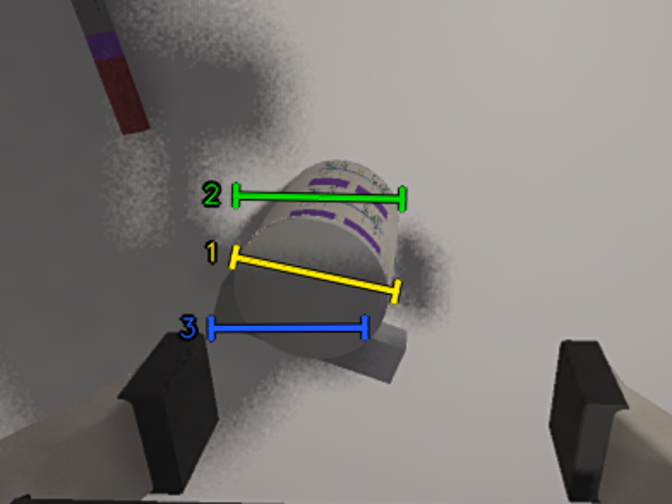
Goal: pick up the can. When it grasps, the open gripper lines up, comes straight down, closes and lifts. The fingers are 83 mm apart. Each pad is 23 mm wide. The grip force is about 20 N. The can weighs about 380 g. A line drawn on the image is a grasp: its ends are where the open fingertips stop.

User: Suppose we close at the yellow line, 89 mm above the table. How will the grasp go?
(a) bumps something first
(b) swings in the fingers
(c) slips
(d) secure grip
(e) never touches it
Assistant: d
